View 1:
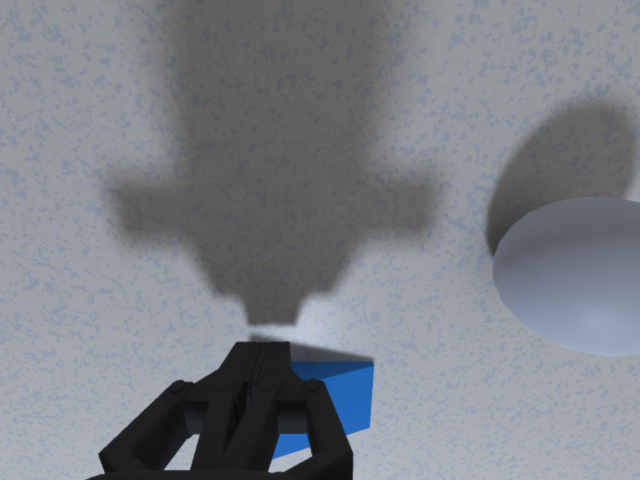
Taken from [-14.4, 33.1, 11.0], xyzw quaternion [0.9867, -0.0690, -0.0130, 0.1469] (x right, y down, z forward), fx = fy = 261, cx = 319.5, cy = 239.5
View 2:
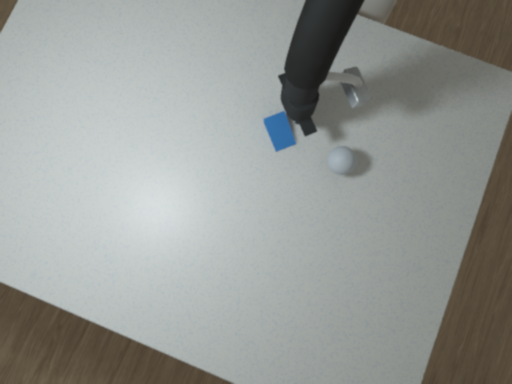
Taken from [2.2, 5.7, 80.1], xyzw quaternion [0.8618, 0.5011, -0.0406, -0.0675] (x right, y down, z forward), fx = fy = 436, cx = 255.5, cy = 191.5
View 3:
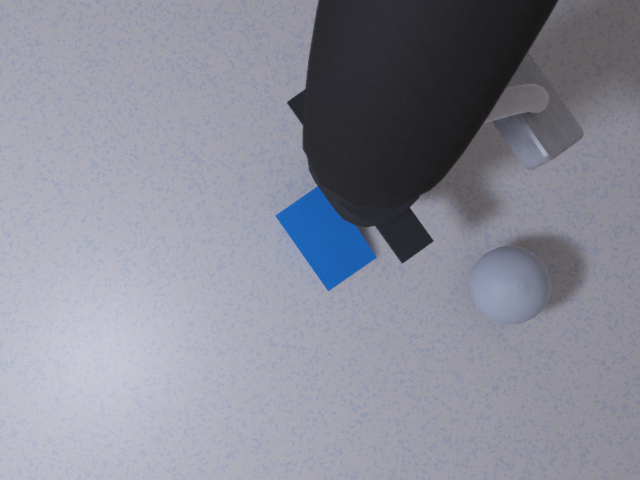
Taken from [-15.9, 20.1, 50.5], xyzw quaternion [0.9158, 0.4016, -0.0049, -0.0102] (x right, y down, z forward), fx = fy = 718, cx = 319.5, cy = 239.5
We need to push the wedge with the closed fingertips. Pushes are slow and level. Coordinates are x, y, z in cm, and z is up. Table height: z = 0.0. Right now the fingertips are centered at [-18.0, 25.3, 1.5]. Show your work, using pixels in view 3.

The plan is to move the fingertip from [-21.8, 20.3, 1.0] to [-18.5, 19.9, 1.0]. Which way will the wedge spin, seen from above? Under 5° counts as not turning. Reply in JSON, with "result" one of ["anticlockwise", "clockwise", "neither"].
Center of mass: [320, 227]
Path: [264, 191] to [291, 230]
Looking along the push, its line passes 1.8 cm right of the center of mass.
Pushing on the right turns it counterclockwise.
Answer: {"result": "anticlockwise"}
